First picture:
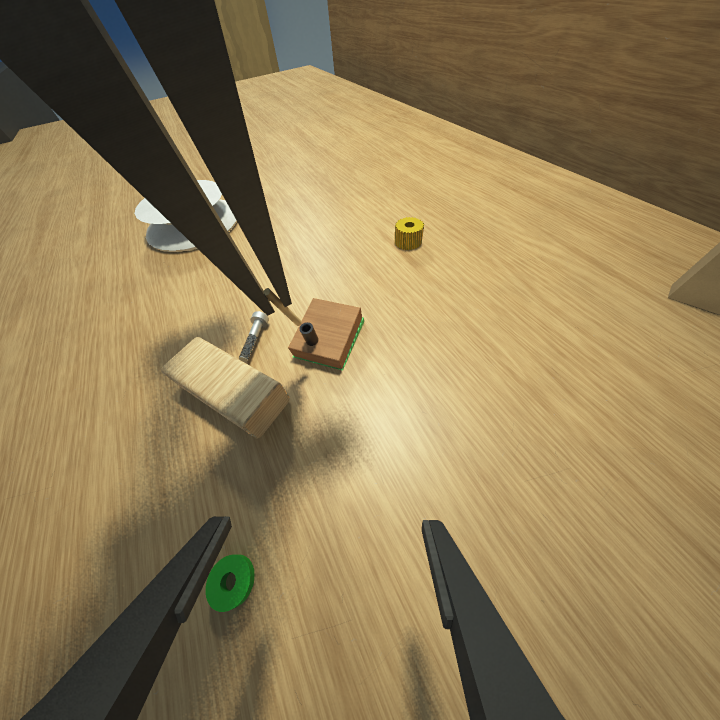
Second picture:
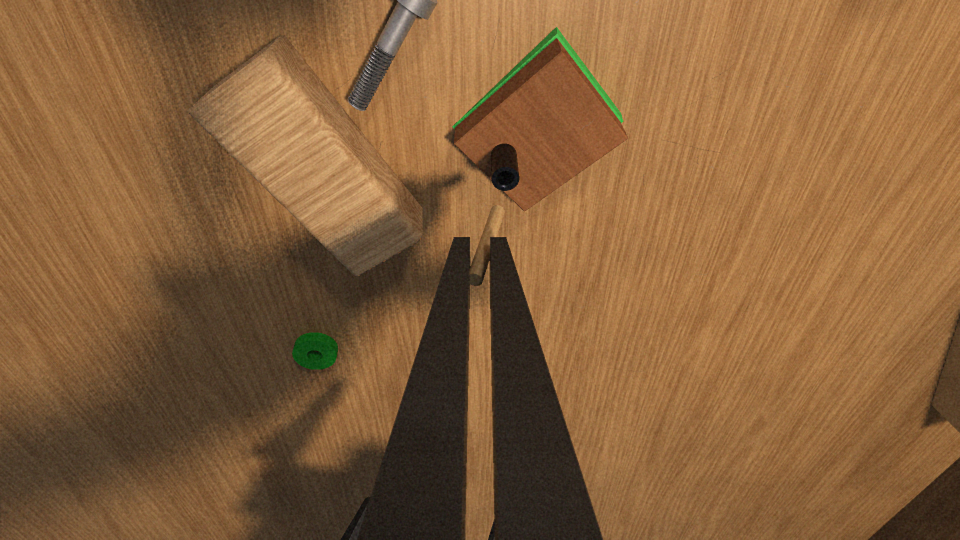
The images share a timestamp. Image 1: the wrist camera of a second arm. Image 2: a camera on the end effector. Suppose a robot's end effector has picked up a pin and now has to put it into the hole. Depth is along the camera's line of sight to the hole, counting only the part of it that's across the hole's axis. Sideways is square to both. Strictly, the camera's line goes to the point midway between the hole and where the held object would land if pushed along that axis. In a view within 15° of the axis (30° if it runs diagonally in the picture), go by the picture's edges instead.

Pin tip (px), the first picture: [298, 322]
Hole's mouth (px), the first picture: [306, 328]
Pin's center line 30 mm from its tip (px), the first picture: [273, 298]
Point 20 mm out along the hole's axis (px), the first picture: [298, 311]
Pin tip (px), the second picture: [497, 210]
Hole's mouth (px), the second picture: [505, 179]
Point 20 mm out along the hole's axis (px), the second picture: [507, 210]
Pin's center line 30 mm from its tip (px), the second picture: [479, 264]
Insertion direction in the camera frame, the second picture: [0.00, -0.68, 0.73]
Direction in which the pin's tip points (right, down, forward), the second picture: [0.21, -0.65, 0.73]
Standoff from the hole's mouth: 14.5 mm
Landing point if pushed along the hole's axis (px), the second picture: [496, 188]
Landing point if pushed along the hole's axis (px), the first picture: [304, 333]
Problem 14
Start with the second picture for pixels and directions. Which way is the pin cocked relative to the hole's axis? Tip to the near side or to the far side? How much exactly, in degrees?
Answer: Far side, 2°
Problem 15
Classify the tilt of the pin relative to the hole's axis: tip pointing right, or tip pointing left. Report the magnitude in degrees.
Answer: Right, 12°
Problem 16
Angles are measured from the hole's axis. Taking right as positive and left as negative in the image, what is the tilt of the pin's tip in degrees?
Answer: 12°
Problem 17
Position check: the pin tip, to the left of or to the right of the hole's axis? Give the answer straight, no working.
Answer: Left
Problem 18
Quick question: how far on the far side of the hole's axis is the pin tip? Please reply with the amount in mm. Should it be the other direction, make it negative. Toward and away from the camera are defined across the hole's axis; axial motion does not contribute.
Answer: +3.9
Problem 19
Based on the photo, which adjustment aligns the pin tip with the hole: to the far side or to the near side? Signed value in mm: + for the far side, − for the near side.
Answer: -3.9
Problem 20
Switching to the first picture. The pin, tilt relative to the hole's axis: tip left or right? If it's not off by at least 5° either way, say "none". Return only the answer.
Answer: Right
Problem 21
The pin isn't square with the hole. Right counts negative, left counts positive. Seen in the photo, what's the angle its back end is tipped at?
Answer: 12°
